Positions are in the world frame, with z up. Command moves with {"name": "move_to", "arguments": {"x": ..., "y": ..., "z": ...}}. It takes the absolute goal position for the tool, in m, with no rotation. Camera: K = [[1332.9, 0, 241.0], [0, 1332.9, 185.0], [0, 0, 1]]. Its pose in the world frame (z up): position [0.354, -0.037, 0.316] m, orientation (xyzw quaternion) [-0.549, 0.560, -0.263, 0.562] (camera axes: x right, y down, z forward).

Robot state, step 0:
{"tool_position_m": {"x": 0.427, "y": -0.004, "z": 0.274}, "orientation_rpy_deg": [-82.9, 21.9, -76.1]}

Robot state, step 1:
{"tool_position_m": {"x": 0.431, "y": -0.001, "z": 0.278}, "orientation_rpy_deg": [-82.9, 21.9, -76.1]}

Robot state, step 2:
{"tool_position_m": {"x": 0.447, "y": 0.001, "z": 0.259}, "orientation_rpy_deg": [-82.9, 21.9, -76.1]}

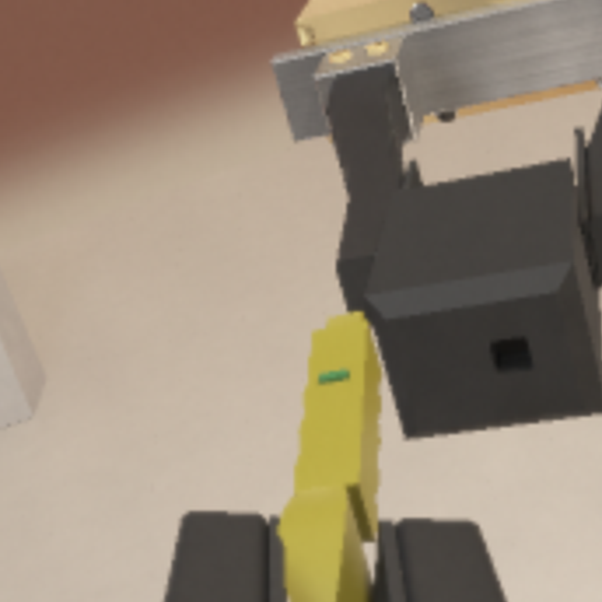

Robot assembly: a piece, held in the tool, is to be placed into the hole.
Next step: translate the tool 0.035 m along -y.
{"name": "move_to", "arguments": {"x": 0.447, "y": -0.034, "z": 0.259}}
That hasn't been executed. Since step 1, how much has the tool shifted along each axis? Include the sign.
{"x": 0.016, "y": 0.002, "z": -0.019}
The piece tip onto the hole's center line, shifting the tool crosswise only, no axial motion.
{"name": "move_to", "arguments": {"x": 0.448, "y": -0.013, "z": 0.245}}
